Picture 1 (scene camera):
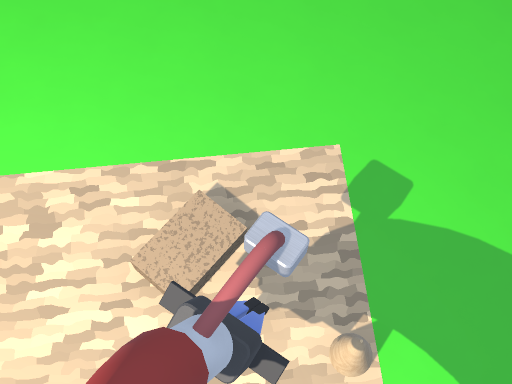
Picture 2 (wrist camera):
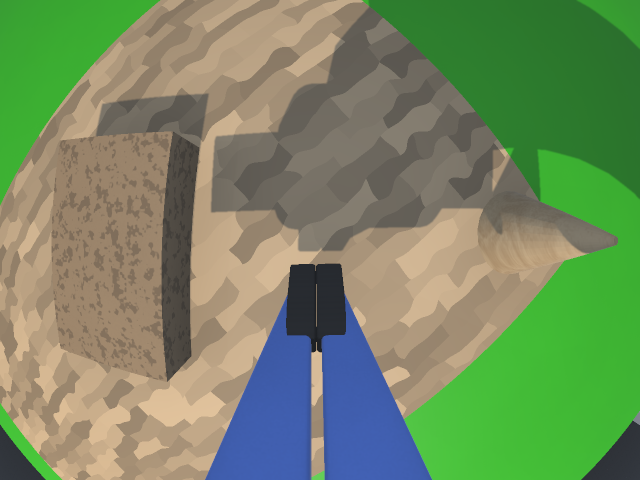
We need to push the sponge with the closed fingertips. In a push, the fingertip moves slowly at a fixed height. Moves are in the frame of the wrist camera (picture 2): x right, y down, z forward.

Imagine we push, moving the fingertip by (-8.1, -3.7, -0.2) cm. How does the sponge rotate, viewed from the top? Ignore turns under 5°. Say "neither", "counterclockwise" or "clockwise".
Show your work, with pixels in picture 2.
The push goes from (316, 271) to (130, 181).
In picture 2, it goes mostly left.
The center of mass is at (117, 252).
The push's line passes above the center of mass.
Pushing left, above the center of mass, turns it counterclockwise.
Answer: counterclockwise

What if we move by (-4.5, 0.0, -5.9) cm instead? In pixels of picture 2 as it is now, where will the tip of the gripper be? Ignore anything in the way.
(115, 293)

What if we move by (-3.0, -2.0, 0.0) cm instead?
(238, 221)

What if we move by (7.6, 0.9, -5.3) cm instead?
(579, 313)

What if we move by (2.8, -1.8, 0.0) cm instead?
(387, 225)
